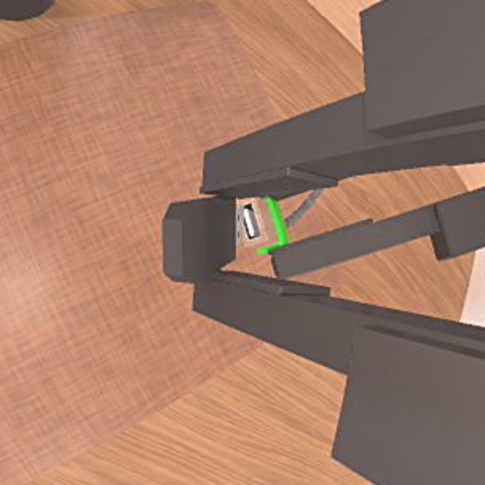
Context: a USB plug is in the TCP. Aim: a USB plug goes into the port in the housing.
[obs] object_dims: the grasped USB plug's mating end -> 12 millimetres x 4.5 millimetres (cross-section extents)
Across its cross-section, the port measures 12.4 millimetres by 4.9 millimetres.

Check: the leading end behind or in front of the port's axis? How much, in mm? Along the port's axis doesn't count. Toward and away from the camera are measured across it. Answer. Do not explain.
In front, 0.8 mm
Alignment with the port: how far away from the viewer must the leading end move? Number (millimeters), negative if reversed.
0.8
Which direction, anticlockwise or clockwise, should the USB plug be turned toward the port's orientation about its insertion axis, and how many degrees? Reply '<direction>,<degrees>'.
anticlockwise,21.8
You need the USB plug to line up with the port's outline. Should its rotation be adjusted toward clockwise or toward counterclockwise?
It should be adjusted toward counterclockwise.
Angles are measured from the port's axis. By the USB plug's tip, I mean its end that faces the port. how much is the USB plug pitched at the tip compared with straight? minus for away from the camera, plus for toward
-8.3°
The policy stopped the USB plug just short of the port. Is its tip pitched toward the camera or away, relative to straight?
Its tip is pitched away from the camera.
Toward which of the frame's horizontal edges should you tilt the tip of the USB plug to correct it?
Toward the bottom edge
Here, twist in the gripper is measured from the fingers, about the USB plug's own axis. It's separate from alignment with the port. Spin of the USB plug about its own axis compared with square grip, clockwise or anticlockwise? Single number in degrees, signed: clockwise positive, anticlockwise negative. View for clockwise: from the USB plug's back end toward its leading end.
-0.6
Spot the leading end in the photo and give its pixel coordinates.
(237, 223)
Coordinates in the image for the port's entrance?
(250, 221)
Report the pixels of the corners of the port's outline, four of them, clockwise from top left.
(238, 207), (251, 202), (261, 236), (248, 240)
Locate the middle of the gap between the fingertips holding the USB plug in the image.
(217, 232)
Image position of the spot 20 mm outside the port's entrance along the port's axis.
(226, 214)
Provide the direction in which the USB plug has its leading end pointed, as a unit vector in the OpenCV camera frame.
[0.46, -0.20, 0.86]
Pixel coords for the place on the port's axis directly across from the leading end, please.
(236, 217)
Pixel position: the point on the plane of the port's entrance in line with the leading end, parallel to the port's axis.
(250, 226)
